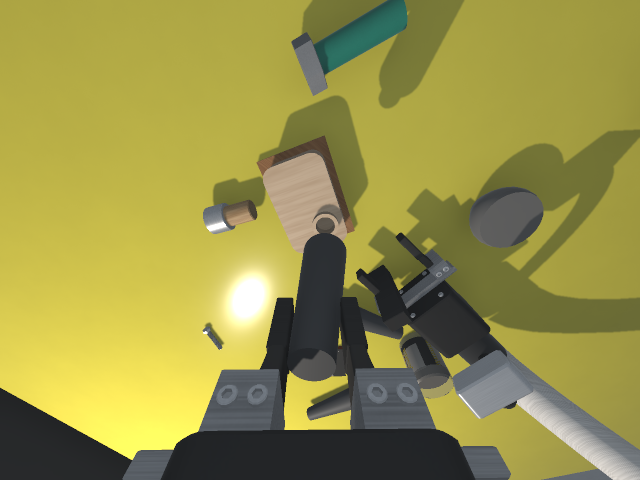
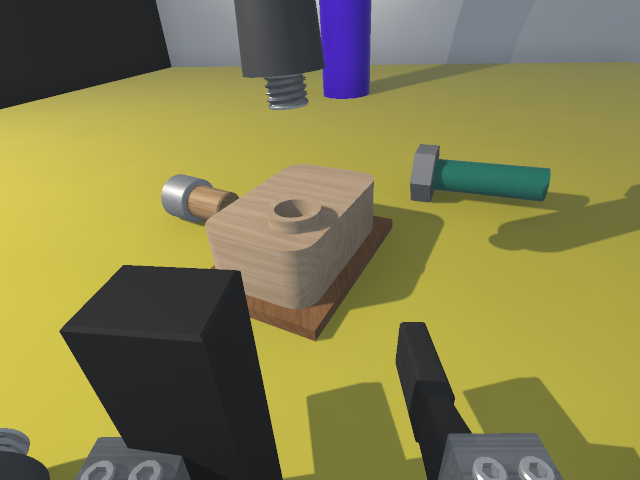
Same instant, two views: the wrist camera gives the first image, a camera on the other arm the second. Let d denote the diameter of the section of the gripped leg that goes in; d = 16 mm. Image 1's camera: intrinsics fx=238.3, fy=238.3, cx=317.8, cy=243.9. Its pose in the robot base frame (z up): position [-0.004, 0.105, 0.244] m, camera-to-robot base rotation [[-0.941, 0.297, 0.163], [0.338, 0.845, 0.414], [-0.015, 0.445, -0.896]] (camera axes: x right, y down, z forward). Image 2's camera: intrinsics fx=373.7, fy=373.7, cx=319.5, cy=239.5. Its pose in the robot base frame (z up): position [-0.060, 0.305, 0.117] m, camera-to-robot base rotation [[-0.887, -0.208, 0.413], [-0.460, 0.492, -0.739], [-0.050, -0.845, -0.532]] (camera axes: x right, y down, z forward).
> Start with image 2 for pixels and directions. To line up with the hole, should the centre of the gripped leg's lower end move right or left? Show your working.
Leading end at (288, 106), hole at (293, 208)
Gap along the axis ≈ 42.6 mm
Pushed straight in, it lands at (297, 206)
Its miss has a component of 3.9 px right
Scale that way ≈ 2.28 px/mm
Offset = 3.9 / 2.28 = 1.7 mm
Answer: left
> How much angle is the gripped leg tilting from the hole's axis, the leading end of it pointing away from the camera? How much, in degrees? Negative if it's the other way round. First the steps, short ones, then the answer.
If it were straight, the gripped leg would be seen about 78° from end-on
It's seen about 81° from end-on
Its back end leans 81 - 78 = 3° farther from the camera, so its leading end points closer to the camera
Answer: -3
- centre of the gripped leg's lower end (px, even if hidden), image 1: (325, 245)
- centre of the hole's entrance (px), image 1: (325, 226)
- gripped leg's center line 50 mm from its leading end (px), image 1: (321, 284)
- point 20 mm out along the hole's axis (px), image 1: (325, 235)
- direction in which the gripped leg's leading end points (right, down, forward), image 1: [0.08, -0.44, 0.89]
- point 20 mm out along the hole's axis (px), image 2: (289, 164)
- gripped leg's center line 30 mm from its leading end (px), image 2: (276, 14)
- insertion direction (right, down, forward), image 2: [0.05, 0.85, 0.53]
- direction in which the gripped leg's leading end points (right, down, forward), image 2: [0.09, 0.87, 0.49]
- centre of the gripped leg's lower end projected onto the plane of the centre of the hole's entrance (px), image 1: (325, 224)
